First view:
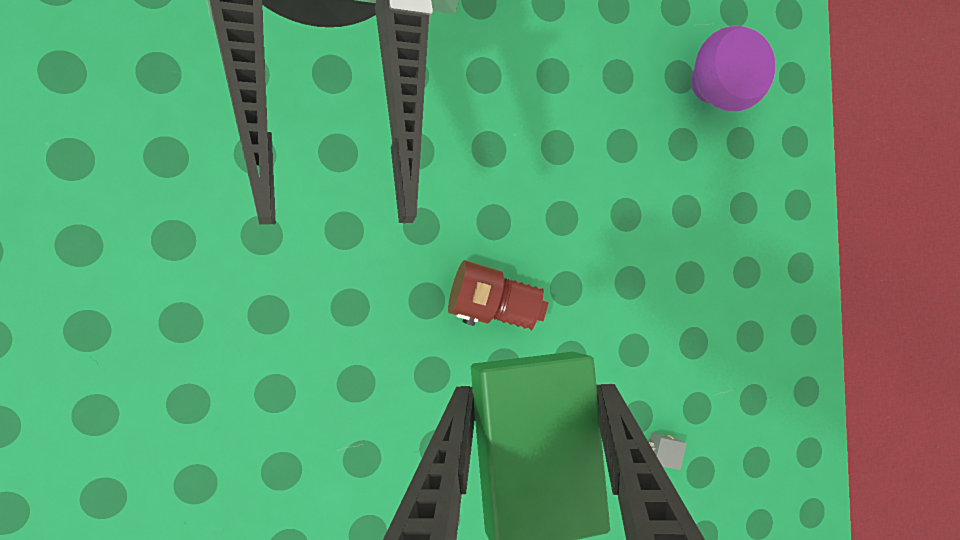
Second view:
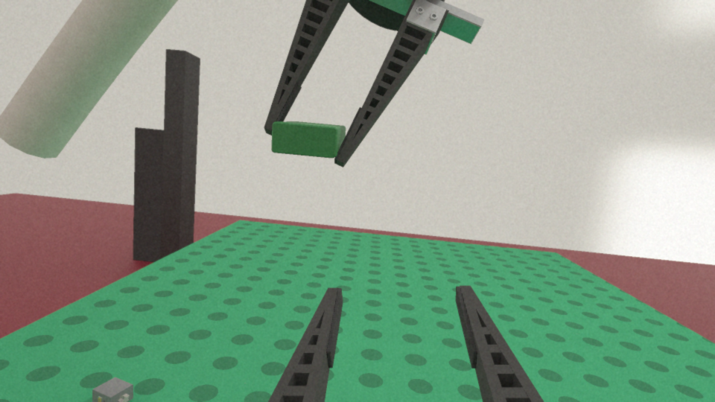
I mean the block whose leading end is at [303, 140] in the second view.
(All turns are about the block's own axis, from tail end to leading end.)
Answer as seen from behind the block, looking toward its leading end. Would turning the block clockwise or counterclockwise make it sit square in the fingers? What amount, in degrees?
counterclockwise, 18 degrees

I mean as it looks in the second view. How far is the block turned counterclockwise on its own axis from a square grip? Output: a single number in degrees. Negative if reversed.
+18
